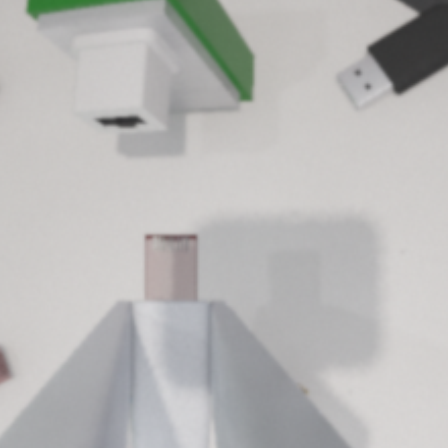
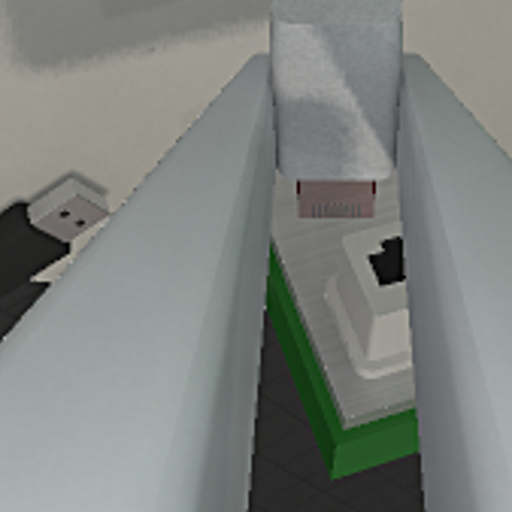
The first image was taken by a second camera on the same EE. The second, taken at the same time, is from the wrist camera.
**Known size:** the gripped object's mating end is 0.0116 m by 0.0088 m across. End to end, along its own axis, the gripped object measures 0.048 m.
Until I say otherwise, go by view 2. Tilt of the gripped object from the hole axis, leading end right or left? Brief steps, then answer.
Leading end at (336, 201)
30 mm back along its center line: (336, 78)
If it were straight, that would be at (349, 73)
The difference has a component of 12.4 px left
At about 7.28 px/mm, that's 12.4 / 7.28 = 1.7 mm
Its back end leans asin(1.7 / 30) = 3° that way, so its leading end points right
=> Right
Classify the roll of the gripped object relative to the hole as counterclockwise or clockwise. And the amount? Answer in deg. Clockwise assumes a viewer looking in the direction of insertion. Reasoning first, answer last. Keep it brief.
Across its leading end, its midline runs from (299, 201) to (373, 201)
Matched to the hole, that would run from (301, 212) to (370, 191)
So it's rolled about 20° clockwise
=> Clockwise, 20°
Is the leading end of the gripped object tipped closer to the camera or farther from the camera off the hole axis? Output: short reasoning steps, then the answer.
Leading end at (336, 201)
30 mm back along its center line: (336, 78)
If it were straight, that would be at (349, 73)
The difference has a component of 6.0 px closer to the camera
At about 5.43 px/mm, that's 6.0 / 5.43 = 1.1 mm
Its back end leans asin(1.1 / 30) = 2° that way, so its leading end points farther from the camera
=> Farther
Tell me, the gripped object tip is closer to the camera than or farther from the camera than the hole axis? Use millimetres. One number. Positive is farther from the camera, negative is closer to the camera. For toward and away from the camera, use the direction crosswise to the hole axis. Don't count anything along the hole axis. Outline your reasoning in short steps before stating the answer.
View 2: leading end at (336, 201), hole at (404, 262)
View 1: leading end at (171, 236), hole at (120, 121)
Let g be the gap along the axis, d the offset away from view 2's camera, and s the offset to the right in view 2
s ≈ -12.7 mm
In view 2 it looks 7.2 mm out along the axis: 0.55 g + 0.83 d + 0.04 s = 7.2
In view 1 it looks 24.9 mm out along the axis: 0.95 g + 0.31 d - 0.02 s = 24.9
Solving: g = 29.2 mm, d = -10.1 mm
=> -10.1
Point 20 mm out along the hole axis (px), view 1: (114, 200)
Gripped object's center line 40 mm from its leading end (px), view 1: (171, 416)
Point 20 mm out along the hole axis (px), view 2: (416, 197)
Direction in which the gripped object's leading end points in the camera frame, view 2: [0.00, 0.63, 0.77]
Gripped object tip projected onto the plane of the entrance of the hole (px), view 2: (325, 299)
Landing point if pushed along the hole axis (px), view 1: (178, 113)
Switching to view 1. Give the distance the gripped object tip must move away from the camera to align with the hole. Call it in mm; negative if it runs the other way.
8.8
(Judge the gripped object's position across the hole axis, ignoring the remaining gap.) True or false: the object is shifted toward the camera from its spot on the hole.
True
